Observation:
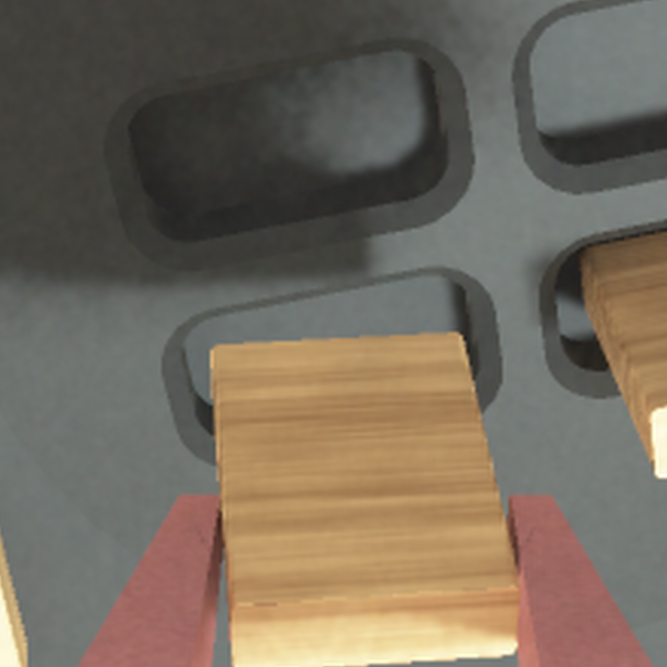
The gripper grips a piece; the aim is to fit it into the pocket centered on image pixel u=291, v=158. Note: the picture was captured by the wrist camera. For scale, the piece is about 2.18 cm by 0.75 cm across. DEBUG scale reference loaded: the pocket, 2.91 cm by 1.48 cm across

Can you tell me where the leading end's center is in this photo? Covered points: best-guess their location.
(337, 372)

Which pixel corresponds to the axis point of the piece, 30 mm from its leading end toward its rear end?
(375, 624)

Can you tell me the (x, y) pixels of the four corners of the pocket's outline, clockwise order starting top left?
(115, 114), (437, 50), (458, 200), (153, 260)

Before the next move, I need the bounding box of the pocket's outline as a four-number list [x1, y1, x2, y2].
[115, 50, 458, 260]

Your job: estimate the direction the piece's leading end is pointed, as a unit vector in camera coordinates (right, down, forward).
[-0.11, -0.69, 0.71]

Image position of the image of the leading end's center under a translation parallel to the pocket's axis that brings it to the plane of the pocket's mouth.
(317, 272)

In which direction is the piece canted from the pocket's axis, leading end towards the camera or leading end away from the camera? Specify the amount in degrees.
Towards, 8°

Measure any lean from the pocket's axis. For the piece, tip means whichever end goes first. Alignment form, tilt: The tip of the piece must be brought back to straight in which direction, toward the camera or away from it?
The tip must be brought back 8° away from the camera.

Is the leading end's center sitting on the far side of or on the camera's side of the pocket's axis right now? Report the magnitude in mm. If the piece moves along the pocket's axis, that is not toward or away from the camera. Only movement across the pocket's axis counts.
Far side, 12.0 mm

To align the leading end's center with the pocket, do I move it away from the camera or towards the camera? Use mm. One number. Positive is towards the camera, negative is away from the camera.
12.0

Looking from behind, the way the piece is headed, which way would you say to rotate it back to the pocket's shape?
Counterclockwise.

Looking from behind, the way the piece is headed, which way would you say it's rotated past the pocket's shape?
Clockwise.
